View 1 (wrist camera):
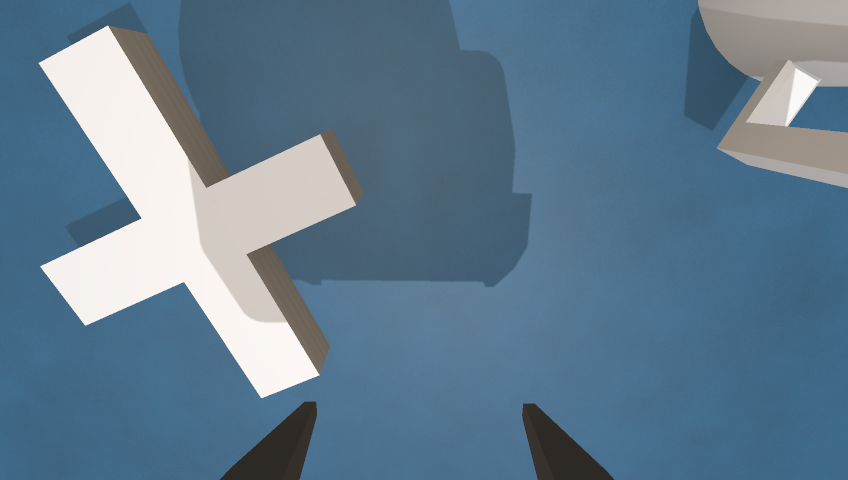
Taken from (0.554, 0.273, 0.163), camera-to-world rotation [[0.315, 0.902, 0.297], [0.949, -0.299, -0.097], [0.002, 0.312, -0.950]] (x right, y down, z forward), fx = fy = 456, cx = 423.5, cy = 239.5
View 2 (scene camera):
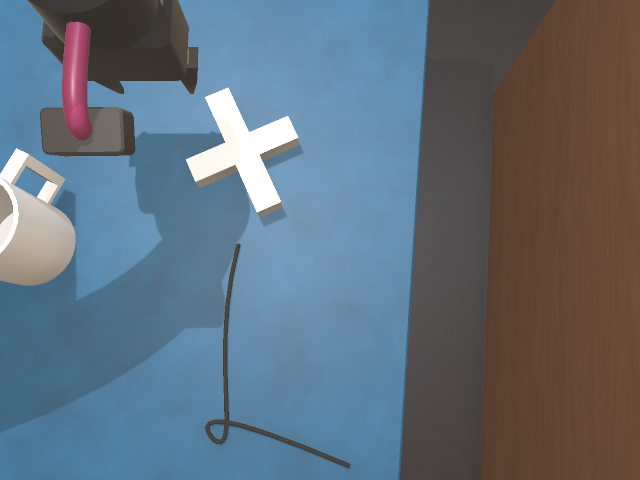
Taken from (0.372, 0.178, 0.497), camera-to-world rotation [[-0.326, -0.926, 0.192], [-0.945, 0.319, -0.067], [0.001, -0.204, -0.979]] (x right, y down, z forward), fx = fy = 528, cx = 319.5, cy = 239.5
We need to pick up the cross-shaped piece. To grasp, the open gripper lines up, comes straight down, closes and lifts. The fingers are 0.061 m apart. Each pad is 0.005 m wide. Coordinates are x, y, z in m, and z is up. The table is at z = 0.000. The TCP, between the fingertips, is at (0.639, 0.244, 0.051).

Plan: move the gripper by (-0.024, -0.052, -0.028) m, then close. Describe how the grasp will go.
The fingers miss it, and close on air.
